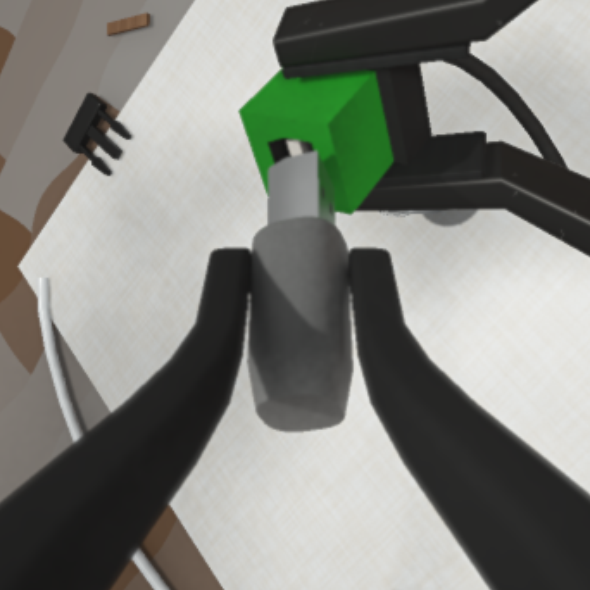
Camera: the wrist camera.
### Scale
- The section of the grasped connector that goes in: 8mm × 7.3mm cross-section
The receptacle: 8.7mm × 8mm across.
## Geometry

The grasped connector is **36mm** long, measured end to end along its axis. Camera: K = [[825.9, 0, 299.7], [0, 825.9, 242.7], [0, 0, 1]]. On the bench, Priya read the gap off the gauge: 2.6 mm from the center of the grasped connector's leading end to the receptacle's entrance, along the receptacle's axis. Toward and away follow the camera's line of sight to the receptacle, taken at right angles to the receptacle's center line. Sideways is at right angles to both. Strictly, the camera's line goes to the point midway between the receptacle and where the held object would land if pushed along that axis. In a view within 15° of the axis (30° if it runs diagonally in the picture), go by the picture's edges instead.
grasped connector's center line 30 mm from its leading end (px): (300, 368)
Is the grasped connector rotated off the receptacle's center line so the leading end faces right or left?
left
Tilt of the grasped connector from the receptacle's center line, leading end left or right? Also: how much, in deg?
left, 29°
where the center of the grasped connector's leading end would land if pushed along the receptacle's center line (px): (310, 162)
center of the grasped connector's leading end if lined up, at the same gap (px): (285, 174)
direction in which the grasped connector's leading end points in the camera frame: [0.00, -0.80, 0.60]
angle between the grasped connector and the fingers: 27°
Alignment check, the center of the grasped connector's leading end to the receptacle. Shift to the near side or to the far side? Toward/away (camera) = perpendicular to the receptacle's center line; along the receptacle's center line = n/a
far side
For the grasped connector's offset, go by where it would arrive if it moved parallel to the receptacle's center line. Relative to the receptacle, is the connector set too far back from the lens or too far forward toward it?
Too far forward toward the lens, 2.4 mm.
